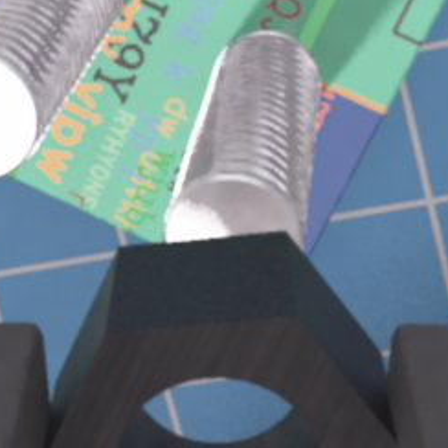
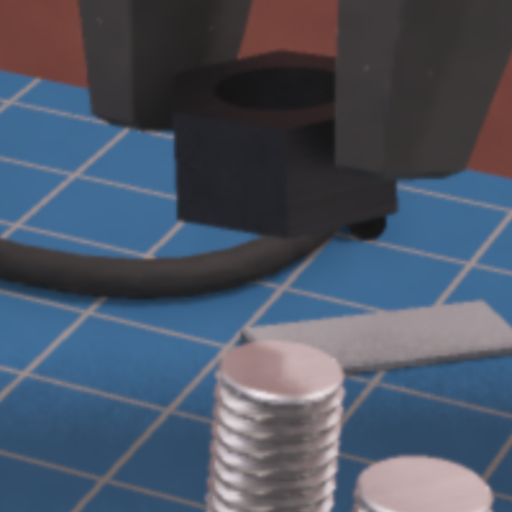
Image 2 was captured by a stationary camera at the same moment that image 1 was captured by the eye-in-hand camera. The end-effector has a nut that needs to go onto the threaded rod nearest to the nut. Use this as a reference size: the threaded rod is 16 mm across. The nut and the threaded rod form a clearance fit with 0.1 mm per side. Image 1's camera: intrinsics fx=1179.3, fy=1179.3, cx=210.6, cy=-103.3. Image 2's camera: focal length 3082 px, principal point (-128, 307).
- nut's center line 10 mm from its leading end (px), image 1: (217, 438)
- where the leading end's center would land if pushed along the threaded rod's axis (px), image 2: (271, 366)
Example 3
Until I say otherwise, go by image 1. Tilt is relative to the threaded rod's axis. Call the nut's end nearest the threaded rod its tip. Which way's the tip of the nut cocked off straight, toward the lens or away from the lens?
Away
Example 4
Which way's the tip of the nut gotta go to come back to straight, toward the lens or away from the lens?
Toward
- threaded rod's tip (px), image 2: (281, 367)
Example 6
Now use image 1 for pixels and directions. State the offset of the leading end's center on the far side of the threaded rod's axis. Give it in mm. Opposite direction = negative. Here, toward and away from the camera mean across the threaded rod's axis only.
-1
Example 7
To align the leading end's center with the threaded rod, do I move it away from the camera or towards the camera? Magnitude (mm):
away, 1 mm
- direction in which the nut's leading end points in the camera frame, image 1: [0.01, -0.22, 0.98]
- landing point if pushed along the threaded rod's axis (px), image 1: (243, 236)
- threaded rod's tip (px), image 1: (232, 240)
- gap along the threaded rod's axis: 23 mm
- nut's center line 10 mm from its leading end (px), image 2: (283, 117)
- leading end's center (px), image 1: (217, 364)
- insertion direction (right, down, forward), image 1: [0.13, -0.23, 0.97]
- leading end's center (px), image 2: (285, 196)
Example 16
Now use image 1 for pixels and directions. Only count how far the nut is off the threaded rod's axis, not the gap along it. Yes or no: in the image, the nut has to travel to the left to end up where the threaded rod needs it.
Yes
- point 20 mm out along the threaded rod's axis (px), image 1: (209, 349)
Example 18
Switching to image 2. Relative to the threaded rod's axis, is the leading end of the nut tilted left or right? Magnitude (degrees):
right, 6 deg
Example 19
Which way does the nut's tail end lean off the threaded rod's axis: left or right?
left
